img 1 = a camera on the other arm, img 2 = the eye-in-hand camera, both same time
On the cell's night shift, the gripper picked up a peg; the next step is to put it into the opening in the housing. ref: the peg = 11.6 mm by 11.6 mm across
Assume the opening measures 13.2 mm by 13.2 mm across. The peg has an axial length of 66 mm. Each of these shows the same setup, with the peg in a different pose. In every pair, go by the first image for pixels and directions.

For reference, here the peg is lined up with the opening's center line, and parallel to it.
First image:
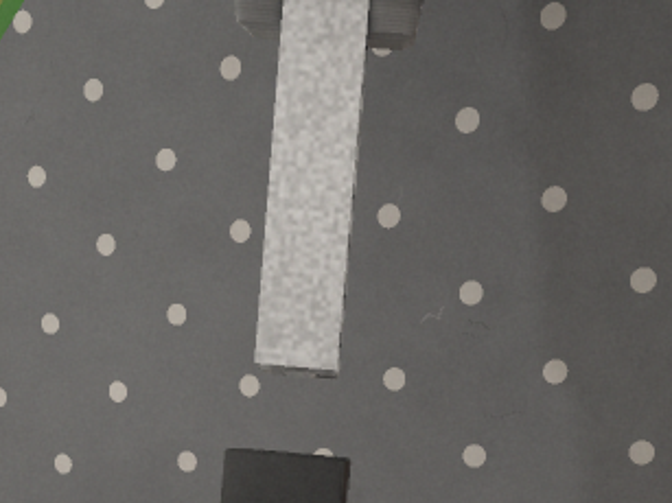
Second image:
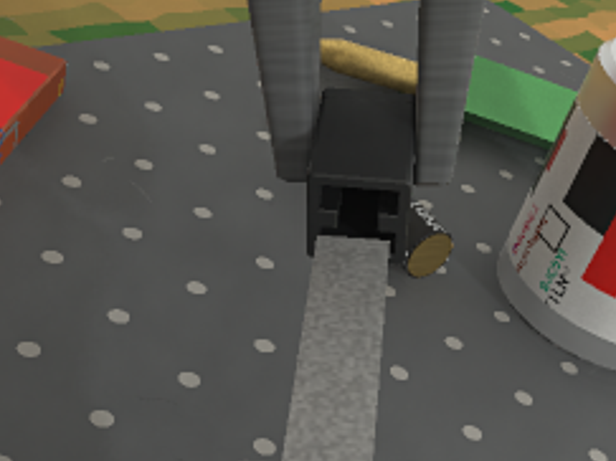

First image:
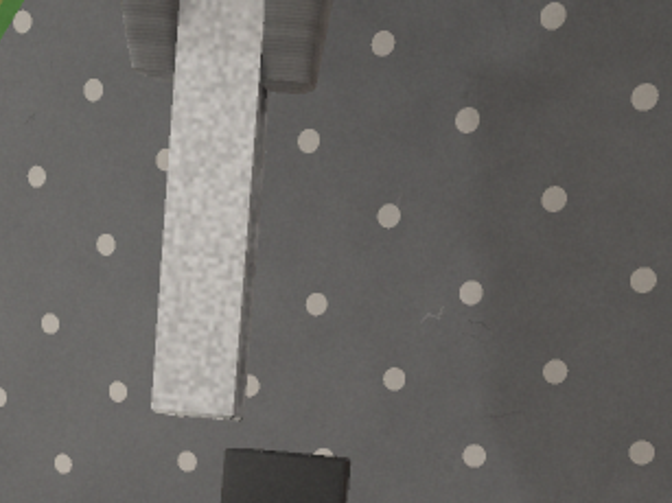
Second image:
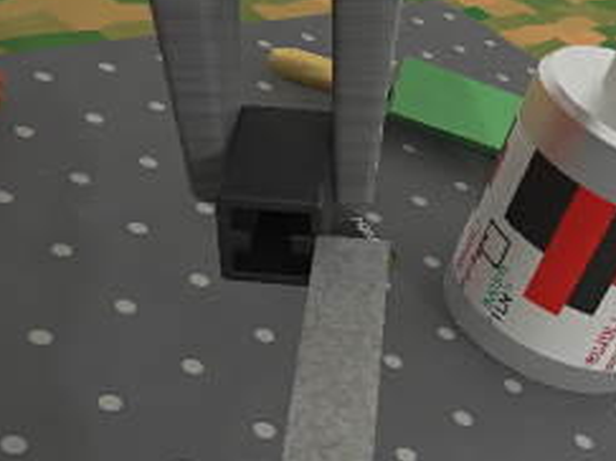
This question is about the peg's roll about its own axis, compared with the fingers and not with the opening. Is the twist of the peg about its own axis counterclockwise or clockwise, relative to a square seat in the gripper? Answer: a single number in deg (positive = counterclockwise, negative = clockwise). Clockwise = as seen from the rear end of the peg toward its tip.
0
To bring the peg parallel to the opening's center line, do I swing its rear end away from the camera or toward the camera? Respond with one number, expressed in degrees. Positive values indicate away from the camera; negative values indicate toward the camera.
0
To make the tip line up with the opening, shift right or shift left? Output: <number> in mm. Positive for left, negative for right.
-14
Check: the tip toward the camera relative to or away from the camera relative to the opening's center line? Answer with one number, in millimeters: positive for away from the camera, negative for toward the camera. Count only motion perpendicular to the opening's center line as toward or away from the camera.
2
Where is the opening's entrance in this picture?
(291, 453)
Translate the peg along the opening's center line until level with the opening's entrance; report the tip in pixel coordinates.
(197, 444)

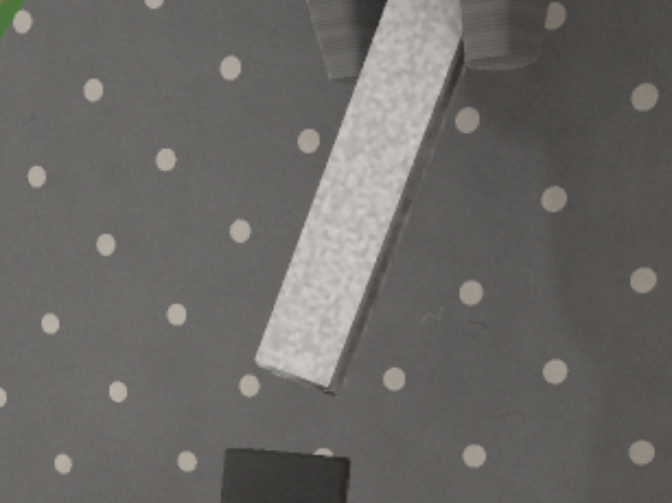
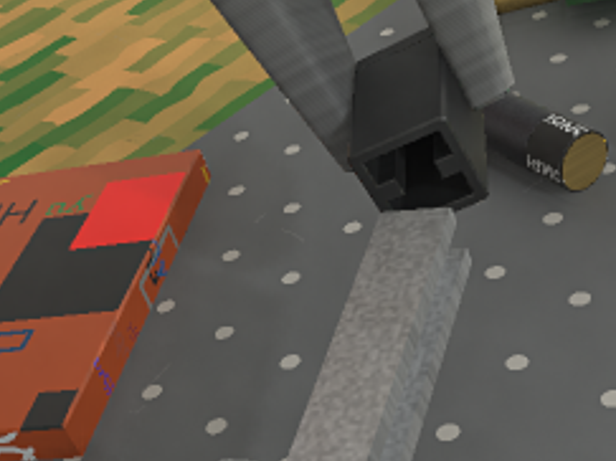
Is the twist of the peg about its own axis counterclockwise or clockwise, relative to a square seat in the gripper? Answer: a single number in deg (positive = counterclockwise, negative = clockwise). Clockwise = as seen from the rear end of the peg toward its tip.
23
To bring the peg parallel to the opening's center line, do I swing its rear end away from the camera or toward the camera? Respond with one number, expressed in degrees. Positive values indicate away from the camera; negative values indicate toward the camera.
2
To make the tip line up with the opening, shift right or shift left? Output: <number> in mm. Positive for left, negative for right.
0
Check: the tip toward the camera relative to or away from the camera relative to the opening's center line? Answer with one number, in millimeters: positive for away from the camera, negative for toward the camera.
3
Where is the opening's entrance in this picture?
(291, 453)
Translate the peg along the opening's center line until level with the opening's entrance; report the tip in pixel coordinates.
(292, 452)

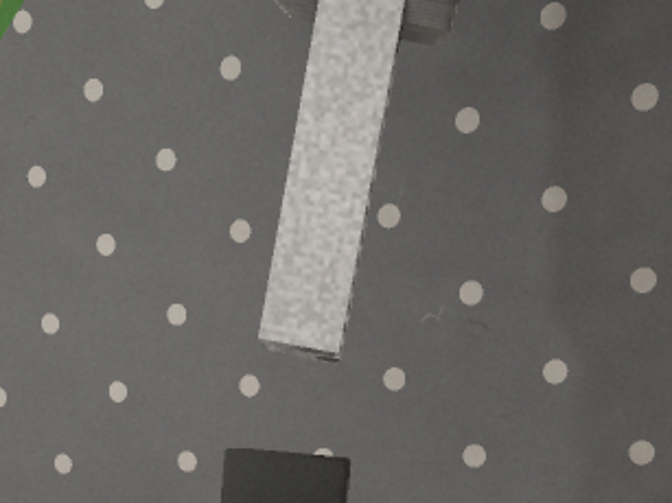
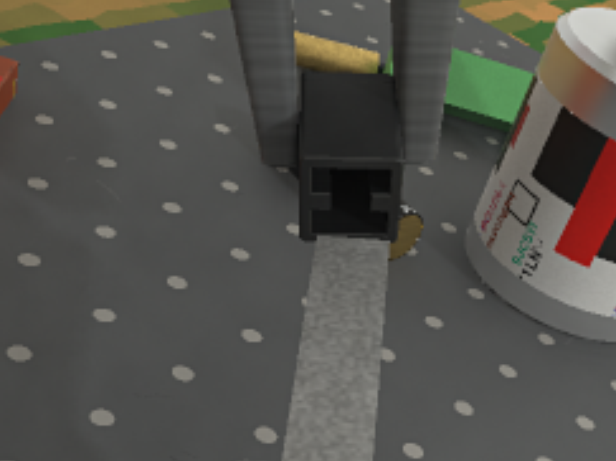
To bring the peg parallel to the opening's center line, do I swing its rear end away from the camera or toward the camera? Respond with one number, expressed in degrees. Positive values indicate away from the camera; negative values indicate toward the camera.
0
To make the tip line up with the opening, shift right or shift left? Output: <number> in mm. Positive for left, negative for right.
0
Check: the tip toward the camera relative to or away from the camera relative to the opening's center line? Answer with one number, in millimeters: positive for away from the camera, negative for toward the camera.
2
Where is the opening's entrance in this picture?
(291, 453)
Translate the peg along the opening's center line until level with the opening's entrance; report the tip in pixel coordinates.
(292, 453)
